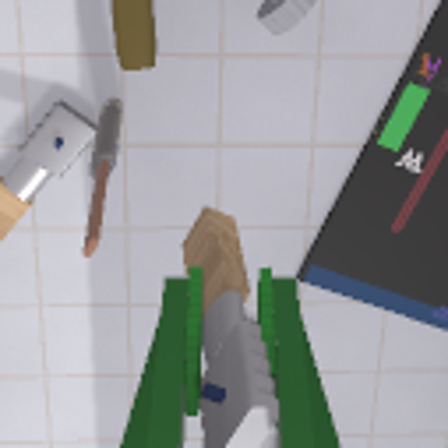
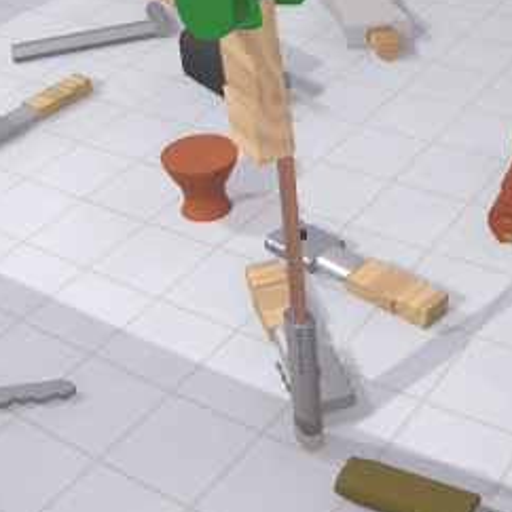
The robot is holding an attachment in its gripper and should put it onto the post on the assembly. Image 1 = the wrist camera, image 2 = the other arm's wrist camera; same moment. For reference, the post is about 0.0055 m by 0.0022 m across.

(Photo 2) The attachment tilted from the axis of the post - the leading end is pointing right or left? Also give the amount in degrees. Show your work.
Leading end at [263, 147]
20 mm back along its center line: [248, 43]
If it were straight, that would be at [252, 41]
The difference has a component of 3.8 px left
At about 6.2 px/mm, that's 3.8 / 6.2 = 0.6 mm
Its back end leans asin(0.6 / 20) = 2° that way, so its leading end points right
=> right, 2°
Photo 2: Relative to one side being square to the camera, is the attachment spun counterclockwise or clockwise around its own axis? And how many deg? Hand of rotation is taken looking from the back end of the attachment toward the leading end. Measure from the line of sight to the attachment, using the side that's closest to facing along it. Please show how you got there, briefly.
Across its leading end, its midline runs from [244, 155] to [281, 140]
Square to the camera, that would run from [242, 150] to [284, 144]
So it's rolled about 24° counterclockwise
=> counterclockwise, 24°
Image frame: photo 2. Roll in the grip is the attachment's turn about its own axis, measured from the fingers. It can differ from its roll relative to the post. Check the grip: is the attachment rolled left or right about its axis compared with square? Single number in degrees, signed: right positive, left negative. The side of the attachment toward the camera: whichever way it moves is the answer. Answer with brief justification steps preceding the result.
Across its leading end, its midline runs from [244, 155] to [281, 140]
Square in the fingers, that would run from [251, 158] to [274, 137]
So it's rolled about 28° left
=> -28
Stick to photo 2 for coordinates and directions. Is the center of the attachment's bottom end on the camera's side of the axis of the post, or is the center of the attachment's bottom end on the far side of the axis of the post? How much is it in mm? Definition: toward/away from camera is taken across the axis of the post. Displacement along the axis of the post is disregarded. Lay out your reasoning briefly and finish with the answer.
Photo 2: leading end at [263, 147], post at [284, 155]
Photo 1: leading end at [208, 231], post at [91, 247]
Let g be the gap along the axis, d the offset away from photo 2's camera, and s the offset to the right in photo 2
s ≈ -3.8 mm
In photo 2 it looks 1.6 mm out along the axis: 0.86 g + 0.51 d + 0.01 s = 1.6
In photo 1 it looks 23.2 mm across the axis (right is positive): -0.69 d - 0.73 s = 23.2
Solving: g = 19.5 mm, d = -29.6 mm
=> camera's side, 29.6 mm
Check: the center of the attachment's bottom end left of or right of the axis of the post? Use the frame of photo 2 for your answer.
left
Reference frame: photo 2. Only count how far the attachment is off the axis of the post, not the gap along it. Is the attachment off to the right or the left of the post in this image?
The left
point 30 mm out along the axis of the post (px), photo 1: [79, 323]
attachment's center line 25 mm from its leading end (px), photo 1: [219, 299]
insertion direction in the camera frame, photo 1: [-0.06, -0.43, 0.90]
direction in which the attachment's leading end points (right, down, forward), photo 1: [-0.10, -0.44, 0.89]
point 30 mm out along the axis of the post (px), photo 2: [272, 21]
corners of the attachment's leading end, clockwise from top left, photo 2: [230, 142], [267, 128], [296, 153], [259, 168]
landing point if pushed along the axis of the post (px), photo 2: [272, 240]
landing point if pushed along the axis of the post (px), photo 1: [205, 188]
